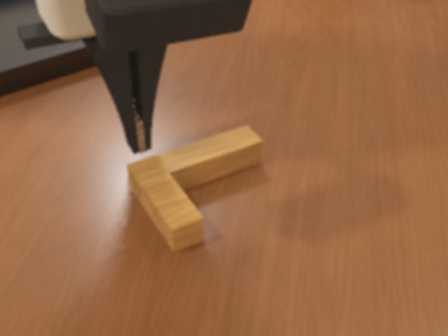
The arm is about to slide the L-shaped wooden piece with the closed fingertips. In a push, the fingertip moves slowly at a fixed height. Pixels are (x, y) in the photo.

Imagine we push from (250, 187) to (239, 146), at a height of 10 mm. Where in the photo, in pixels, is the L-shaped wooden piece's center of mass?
(189, 178)

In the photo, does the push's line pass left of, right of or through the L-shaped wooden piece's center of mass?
Right of it

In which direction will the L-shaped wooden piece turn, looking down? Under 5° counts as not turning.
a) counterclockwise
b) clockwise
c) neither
a
